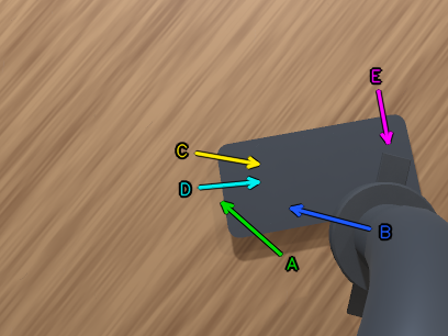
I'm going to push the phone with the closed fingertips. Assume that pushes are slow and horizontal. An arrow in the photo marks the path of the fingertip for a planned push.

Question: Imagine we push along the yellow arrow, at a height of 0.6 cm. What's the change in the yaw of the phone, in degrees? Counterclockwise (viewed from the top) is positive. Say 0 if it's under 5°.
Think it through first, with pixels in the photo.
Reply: The push goes from [196, 153] to [257, 164].
In the photo, it goes mostly right.
The center of mass is at [318, 174].
The push's line passes through the center of mass.
Pushing right, through the center of mass, slides it with almost no turn.
Answer: 0
